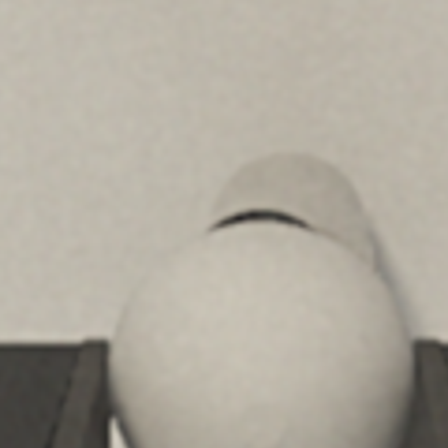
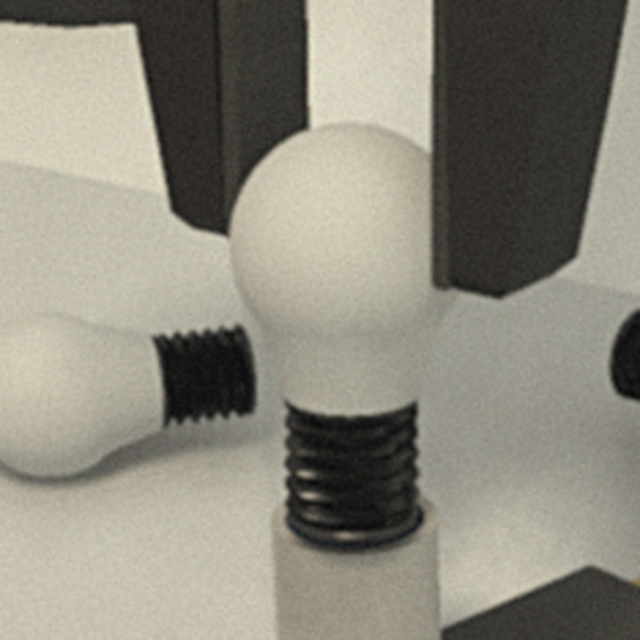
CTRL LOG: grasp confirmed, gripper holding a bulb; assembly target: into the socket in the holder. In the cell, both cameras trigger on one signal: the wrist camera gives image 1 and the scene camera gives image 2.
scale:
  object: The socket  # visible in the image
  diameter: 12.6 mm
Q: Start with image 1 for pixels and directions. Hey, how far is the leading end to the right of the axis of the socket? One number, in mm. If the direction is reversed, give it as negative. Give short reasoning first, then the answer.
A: Leading end at (261, 280), socket at (289, 315)
Gap along the axis ≈ 1.8 mm
Pushed straight in, it lands at (261, 275)
Its miss has a component of 28.4 px left
Scale that way ≈ 12.73 px/mm
Offset = 28.4 / 12.73 = 2.2 mm
=> -2.2
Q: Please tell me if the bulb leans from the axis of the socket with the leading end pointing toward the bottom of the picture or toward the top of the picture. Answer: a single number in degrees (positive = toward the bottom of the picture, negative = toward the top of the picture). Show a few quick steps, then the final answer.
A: Leading end at (261, 280)
30 mm back along its center line: (261, 400)
If it were straight, that would be at (257, 384)
The difference has a component of 15.5 px toward the bottom of the picture
At about 15.28 px/mm, that's 15.5 / 15.28 = 1.0 mm
Its back end leans asin(1.0 / 30) = 2° that way, so its leading end points toward the top of the picture
=> -2
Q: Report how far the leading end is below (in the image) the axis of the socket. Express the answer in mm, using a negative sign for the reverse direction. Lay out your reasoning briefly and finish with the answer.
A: Leading end at (261, 280), socket at (289, 315)
Gap along the axis ≈ 1.8 mm
Pushed straight in, it lands at (261, 275)
Its miss has a component of 40.7 px toward the top of the picture
Scale that way ≈ 12.4 px/mm
Offset = 40.7 / 12.4 = 3.3 mm
=> -3.3
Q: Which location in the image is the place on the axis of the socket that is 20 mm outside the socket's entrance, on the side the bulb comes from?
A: (291, 384)
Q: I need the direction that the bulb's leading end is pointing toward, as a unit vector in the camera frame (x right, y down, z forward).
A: [0.00, -0.24, 0.97]
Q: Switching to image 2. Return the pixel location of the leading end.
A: (352, 518)
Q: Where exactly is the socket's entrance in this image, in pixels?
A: (355, 517)
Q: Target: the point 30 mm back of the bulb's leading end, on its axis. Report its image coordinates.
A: (349, 186)
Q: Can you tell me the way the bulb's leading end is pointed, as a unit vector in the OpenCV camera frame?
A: [0.01, 0.90, 0.43]
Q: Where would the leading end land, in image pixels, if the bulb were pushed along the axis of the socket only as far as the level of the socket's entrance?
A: (352, 536)
